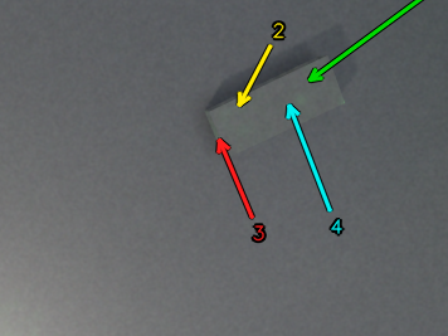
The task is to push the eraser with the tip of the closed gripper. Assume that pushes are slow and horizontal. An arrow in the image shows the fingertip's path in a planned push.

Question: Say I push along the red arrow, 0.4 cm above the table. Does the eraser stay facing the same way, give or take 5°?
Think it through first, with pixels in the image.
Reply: The push goes from (251, 217) to (219, 140).
In the image, it goes mostly up.
The center of mass is at (273, 106).
The push's line passes left of the center of mass.
Pushing up, left of the center of mass, turns it clockwise.
Answer: No.
